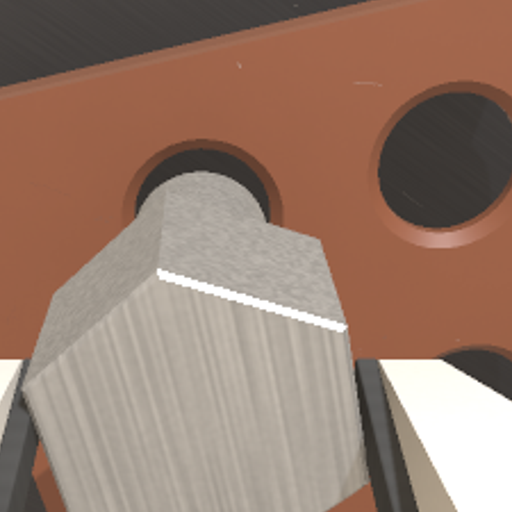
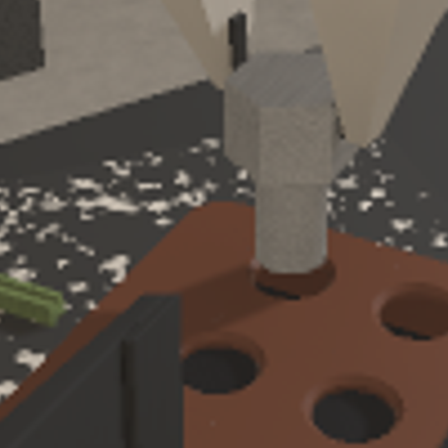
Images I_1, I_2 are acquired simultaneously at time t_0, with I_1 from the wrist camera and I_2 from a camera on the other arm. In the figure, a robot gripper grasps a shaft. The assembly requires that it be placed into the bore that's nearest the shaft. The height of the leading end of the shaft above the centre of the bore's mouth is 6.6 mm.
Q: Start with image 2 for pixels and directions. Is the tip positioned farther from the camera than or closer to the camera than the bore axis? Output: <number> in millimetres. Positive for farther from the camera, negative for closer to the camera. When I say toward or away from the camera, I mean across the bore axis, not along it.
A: 0
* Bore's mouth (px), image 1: (202, 221)
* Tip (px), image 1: (200, 238)
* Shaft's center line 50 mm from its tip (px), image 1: (201, 415)
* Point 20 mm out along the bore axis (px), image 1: (202, 271)
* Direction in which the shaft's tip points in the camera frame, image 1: [0.00, -0.53, 0.85]
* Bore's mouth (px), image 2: (291, 271)
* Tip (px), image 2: (290, 252)
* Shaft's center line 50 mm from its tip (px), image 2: (292, 93)
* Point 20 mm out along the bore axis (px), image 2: (292, 212)
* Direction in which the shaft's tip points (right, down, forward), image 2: [-0.04, 0.80, 0.60]
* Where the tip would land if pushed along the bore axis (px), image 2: (290, 272)
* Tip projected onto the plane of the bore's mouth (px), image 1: (200, 223)
